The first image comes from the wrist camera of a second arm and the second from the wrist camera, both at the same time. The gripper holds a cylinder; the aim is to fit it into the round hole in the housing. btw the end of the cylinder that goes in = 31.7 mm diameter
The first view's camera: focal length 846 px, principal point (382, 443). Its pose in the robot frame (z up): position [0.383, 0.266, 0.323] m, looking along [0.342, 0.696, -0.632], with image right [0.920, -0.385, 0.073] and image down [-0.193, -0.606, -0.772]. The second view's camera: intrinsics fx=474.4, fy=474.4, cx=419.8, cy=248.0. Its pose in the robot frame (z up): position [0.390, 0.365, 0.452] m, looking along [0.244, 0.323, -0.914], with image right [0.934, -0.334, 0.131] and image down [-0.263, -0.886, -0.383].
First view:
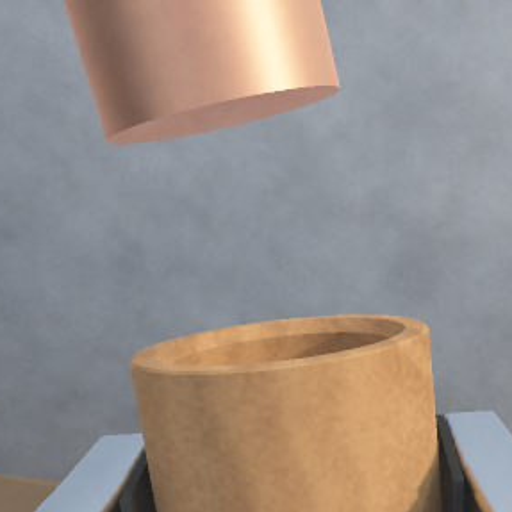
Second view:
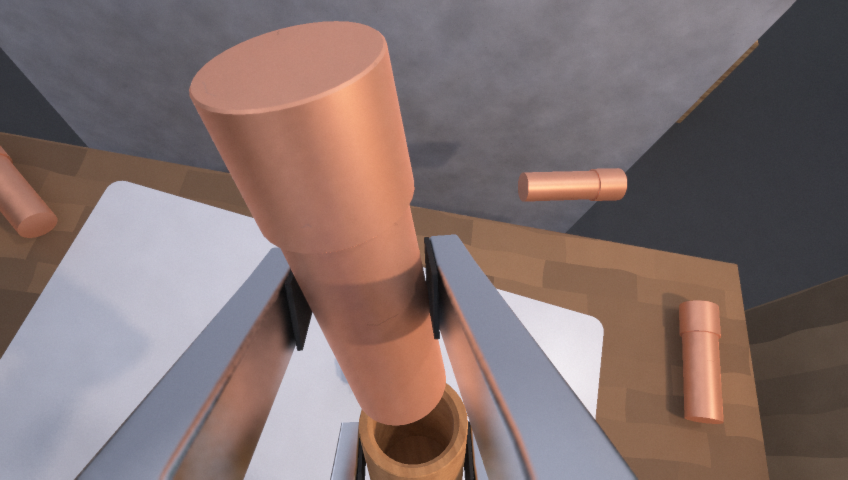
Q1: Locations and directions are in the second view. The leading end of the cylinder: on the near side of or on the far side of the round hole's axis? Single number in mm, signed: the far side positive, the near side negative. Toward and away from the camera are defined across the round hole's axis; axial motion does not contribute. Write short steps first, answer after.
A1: The second view: leading end at (400, 380), round hole at (413, 420)
The first view: leading end at (224, 116), round hole at (280, 338)
Let g be the gap along the axis, d the offset away from the second view's camera, and s the offset to the right in the second view
s ≈ -3.5 mm
In the second view it looks 13.2 mm out along the axis: 0.44 g + 0.9 d + 0.02 s = 13.2
In the first view it looks 30.2 mm out along the axis: 0.99 g + 0.15 d = 30.2
Solving: g = 30.5 mm, d = -0.2 mm
=> -0.2
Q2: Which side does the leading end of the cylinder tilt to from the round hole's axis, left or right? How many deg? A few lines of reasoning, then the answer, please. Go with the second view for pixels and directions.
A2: Leading end at (400, 380)
50 mm back along its center line: (367, 287)
If it were straight, that would be at (391, 284)
The difference has a component of 23.8 px left
At about 3.69 px/mm, that's 23.8 / 3.69 = 6.4 mm
Its rear end leans asin(6.4 / 50) = 7° that way, so its leading end points right
=> 7 deg right
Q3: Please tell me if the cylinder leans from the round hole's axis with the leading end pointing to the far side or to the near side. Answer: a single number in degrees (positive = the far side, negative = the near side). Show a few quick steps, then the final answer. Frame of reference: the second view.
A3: Leading end at (400, 380)
50 mm back along its center line: (367, 287)
If it were straight, that would be at (391, 284)
The difference has a component of 0.1 px to the near side
At about 2.75 px/mm, that's 0.1 / 2.75 = 0.0 mm
Its rear end leans asin(0.0 / 50) = 0° that way
=> 0
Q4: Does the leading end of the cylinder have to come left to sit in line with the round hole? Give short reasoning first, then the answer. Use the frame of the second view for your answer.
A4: Leading end at (400, 380), round hole at (413, 420)
Gap along the axis ≈ 30.5 mm
Pushed straight in, it lands at (404, 422)
Its miss has a component of 9.1 px left
Scale that way ≈ 2.57 px/mm
Offset = 9.1 / 2.57 = 3.5 mm
=> no
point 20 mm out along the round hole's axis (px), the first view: (262, 195)
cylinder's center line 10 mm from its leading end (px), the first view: (203, 36)
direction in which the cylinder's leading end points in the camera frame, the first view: [0.22, 0.93, 0.29]
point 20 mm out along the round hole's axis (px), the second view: (411, 394)
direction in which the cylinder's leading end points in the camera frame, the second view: [0.15, 0.70, 0.70]
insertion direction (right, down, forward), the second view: [0.02, 0.72, 0.69]
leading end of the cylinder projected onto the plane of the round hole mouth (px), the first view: (256, 341)
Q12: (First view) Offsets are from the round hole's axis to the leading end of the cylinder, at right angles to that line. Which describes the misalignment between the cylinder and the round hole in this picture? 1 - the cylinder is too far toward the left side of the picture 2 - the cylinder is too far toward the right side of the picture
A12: 1
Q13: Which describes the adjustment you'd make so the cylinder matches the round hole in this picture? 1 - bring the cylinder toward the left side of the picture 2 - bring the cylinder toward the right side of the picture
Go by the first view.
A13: 2
